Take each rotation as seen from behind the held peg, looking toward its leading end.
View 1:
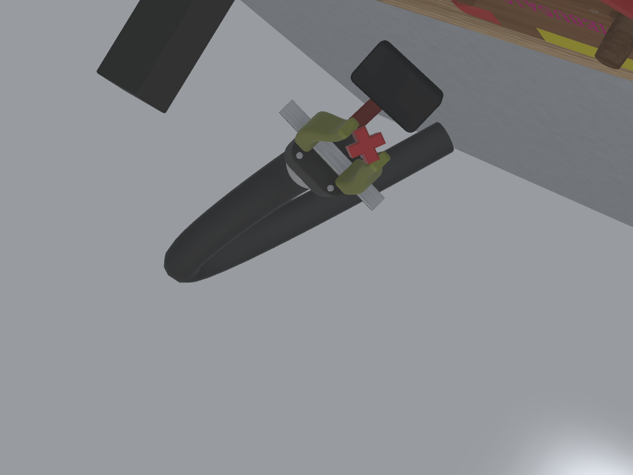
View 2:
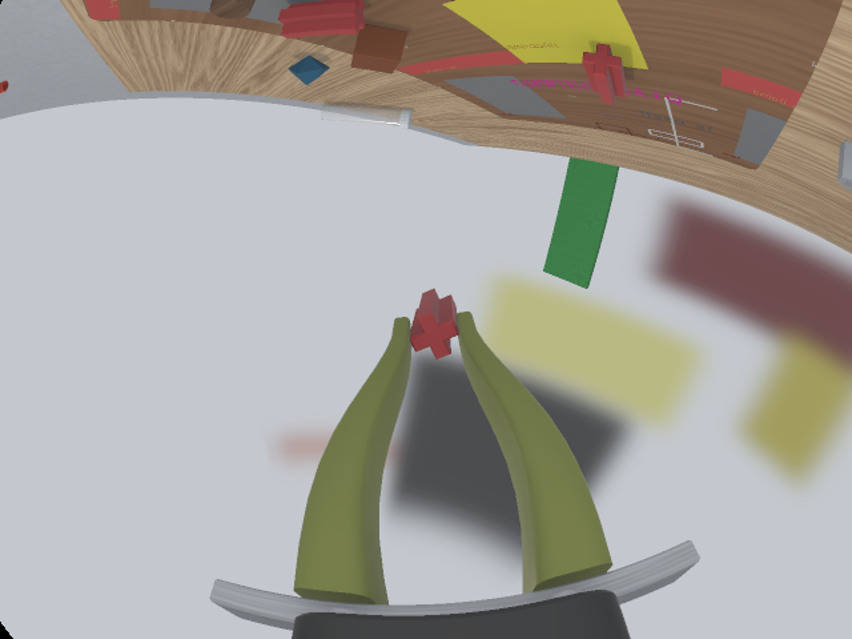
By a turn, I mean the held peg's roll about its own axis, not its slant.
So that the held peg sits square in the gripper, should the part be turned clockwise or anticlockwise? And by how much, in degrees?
clockwise, 19°

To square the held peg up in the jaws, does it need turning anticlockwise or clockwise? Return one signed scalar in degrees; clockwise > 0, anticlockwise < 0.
+19

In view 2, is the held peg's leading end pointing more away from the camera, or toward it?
away
